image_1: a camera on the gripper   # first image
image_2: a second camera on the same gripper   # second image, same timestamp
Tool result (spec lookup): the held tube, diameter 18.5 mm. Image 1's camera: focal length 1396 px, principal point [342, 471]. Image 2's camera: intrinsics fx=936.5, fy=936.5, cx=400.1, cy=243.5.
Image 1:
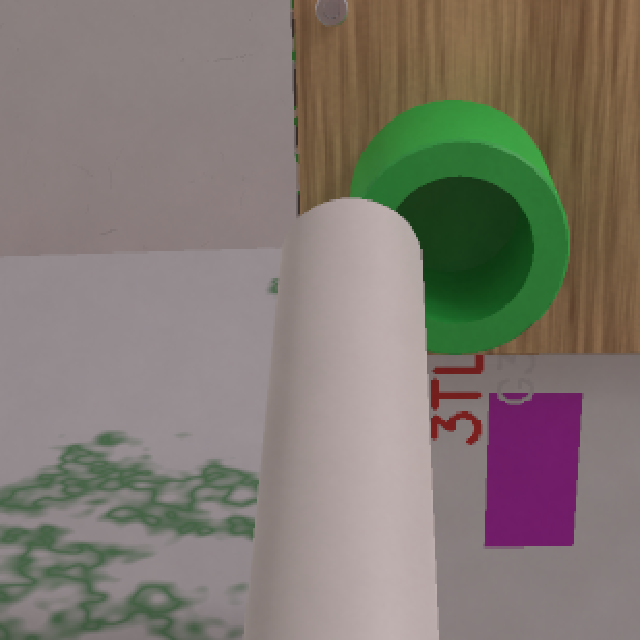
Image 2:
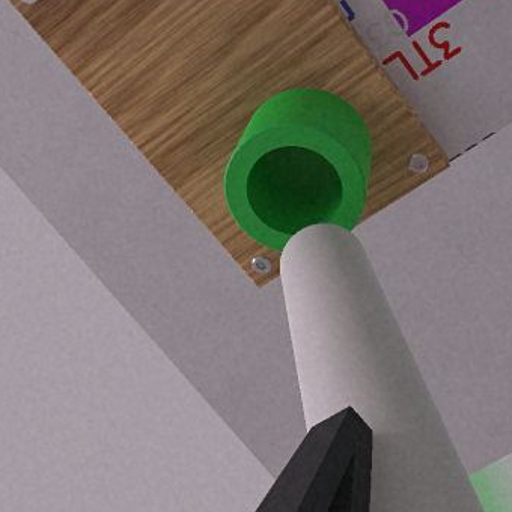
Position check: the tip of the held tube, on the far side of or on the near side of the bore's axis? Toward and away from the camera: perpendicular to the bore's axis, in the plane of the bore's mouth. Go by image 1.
near side
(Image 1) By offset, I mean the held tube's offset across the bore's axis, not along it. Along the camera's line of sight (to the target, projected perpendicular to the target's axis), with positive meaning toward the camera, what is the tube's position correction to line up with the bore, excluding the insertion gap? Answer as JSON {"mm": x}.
{"mm": -2}
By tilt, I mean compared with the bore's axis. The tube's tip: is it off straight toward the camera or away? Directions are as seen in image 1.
Toward, by 15°.
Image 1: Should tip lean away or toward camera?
away
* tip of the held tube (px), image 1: [351, 260]
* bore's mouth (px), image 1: [457, 251]
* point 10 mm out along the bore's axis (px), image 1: [461, 274]
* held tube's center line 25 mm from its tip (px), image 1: [348, 376]
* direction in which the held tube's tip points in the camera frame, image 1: [0.02, -0.65, 0.76]
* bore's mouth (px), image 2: [294, 191]
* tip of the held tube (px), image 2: [323, 265]
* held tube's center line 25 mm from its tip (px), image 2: [336, 307]
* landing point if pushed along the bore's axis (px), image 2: [327, 245]
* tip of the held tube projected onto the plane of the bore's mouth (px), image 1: [352, 239]
